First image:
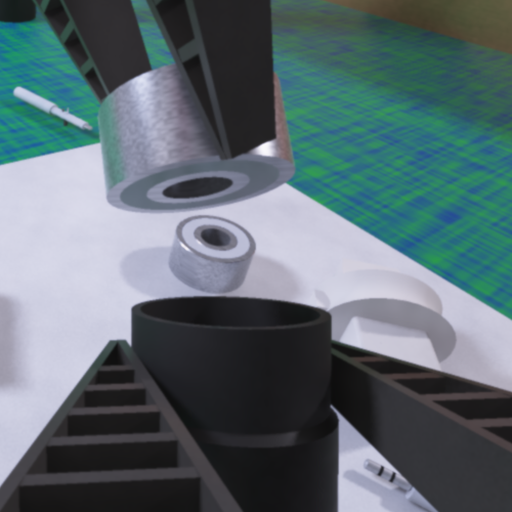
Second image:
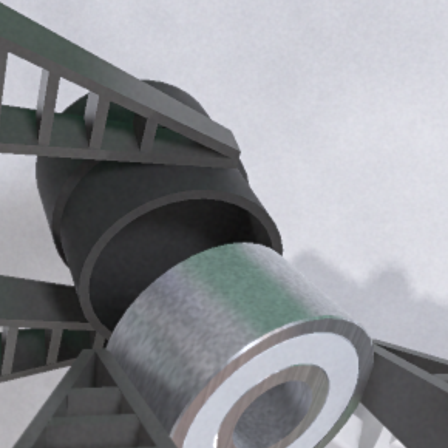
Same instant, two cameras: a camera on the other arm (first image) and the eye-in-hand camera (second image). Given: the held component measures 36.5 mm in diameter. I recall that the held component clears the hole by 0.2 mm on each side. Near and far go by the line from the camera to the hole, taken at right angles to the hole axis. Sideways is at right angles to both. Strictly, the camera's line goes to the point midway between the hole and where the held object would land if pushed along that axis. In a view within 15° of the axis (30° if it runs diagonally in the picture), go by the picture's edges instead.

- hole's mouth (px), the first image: (225, 309)
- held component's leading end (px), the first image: (197, 188)
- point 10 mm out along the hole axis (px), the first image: (225, 264)
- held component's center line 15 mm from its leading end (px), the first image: (187, 119)
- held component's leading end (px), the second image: (200, 337)
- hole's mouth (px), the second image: (181, 277)
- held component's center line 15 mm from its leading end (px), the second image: (259, 401)
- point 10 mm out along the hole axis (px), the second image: (198, 311)
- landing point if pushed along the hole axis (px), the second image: (155, 240)
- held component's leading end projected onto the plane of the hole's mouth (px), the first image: (197, 317)
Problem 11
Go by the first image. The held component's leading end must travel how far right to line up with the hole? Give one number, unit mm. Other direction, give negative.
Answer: +6
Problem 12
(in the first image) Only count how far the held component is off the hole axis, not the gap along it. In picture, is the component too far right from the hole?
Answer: No
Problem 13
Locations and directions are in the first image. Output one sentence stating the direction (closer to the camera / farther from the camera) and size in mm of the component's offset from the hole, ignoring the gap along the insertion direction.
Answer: The component is 10 mm closer to the camera.
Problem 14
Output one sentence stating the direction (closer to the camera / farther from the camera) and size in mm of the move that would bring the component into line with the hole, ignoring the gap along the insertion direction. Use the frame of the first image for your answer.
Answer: Move it 10 mm farther from the camera.
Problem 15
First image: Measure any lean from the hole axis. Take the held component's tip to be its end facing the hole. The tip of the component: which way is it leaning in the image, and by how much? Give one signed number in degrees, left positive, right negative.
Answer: -8°
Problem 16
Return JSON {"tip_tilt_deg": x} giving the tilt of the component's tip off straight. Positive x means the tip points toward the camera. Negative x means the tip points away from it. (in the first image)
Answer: {"tip_tilt_deg": 13}
